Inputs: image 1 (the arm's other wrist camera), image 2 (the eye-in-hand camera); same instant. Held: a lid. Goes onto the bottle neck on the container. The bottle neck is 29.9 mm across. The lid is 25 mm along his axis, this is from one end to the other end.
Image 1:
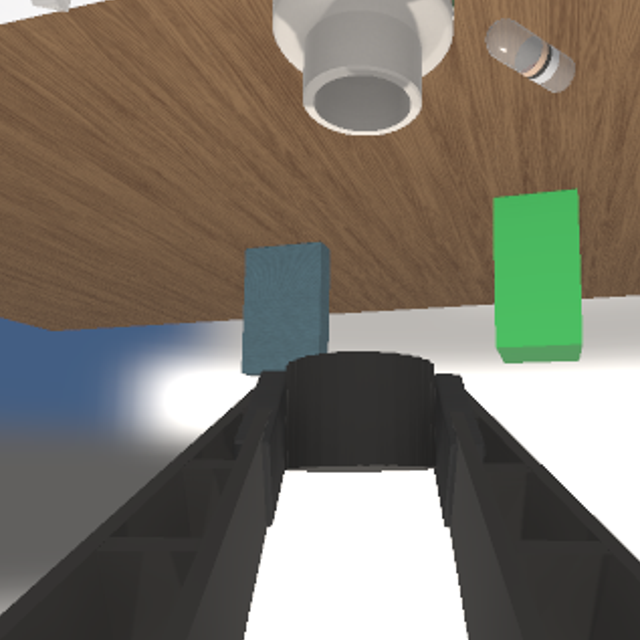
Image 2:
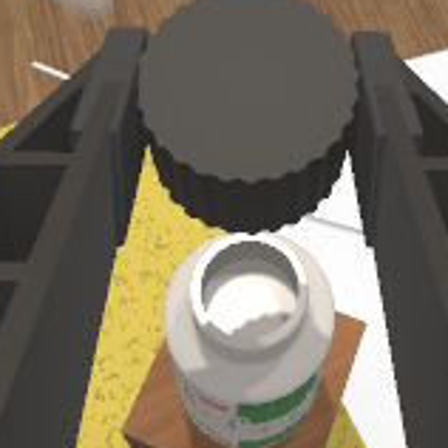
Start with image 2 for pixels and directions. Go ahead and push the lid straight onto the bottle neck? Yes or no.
No. Swing the lid's back end 3 degrees to the far side, pivoting on its leading end. Move the lid 7 mm to the near side. Then push it straight on.
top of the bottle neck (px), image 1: [362, 105]
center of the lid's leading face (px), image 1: [360, 367]
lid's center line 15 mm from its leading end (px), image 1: [360, 427]
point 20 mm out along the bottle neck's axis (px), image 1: [361, 181]
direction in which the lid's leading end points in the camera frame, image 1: [-0.01, -0.98, 0.18]
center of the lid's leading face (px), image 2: [249, 141]
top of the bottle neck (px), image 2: [249, 287]
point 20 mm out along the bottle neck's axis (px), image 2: [249, 259]
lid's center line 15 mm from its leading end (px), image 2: [248, 105]
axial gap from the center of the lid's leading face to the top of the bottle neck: 66 mm
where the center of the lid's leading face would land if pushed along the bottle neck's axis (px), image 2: [248, 261]
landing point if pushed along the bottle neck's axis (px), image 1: [363, 120]
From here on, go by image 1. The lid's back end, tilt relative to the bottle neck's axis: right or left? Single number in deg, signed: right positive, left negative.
1
